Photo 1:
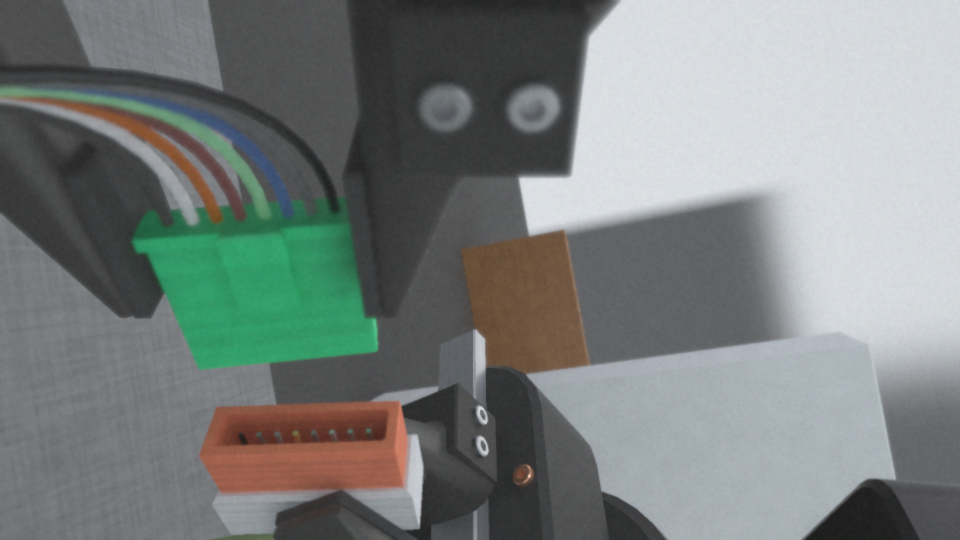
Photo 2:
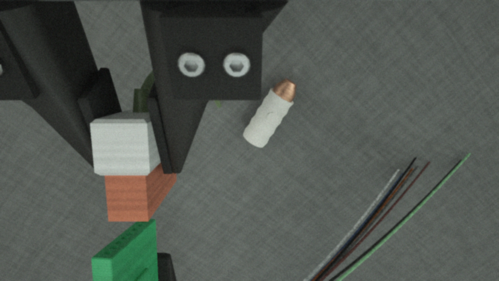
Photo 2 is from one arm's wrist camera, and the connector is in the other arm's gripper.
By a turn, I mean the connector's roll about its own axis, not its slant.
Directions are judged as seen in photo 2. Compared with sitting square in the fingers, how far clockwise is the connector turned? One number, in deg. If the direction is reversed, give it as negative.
7.8

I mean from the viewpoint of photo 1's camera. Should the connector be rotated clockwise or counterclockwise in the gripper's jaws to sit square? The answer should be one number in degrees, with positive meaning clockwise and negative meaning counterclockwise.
7.8
